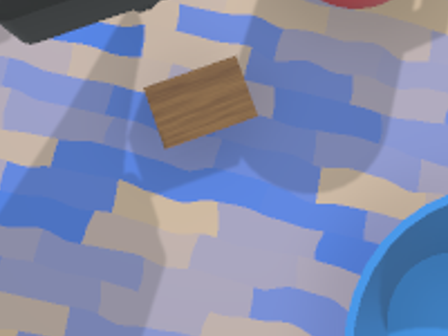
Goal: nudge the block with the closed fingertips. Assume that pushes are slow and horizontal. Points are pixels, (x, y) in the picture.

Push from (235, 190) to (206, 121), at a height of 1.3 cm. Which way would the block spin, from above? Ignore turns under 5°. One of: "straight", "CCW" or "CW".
straight
